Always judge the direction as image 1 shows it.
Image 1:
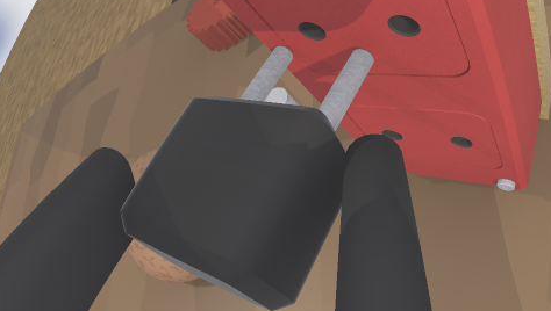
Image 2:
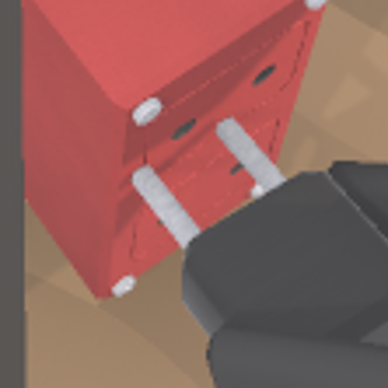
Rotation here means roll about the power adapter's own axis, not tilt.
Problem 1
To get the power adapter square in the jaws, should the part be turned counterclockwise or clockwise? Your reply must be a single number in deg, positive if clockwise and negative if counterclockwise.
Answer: +18

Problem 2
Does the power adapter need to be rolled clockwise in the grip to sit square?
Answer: yes

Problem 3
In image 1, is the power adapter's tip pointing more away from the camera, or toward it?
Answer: away
